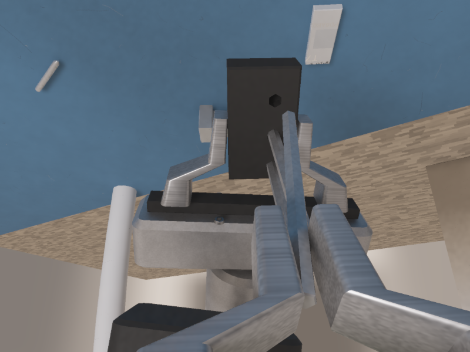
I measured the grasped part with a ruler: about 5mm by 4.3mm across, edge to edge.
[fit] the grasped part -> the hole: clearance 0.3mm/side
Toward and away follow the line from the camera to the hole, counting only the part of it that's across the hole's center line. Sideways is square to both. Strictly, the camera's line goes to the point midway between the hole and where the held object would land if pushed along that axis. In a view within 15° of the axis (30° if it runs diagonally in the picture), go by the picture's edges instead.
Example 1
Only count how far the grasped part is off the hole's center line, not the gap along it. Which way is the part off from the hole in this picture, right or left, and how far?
Right, 2 mm
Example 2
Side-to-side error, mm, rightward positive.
2 mm
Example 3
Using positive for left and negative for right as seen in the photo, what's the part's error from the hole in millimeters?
-2 mm
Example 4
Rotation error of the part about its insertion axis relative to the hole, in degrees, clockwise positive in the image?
-12.9
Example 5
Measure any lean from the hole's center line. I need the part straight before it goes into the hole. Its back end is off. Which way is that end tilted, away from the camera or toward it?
Away from the camera.
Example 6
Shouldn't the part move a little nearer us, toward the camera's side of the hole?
No
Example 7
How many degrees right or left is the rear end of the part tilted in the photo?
8.5° left.
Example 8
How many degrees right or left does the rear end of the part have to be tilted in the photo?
8.5° right.
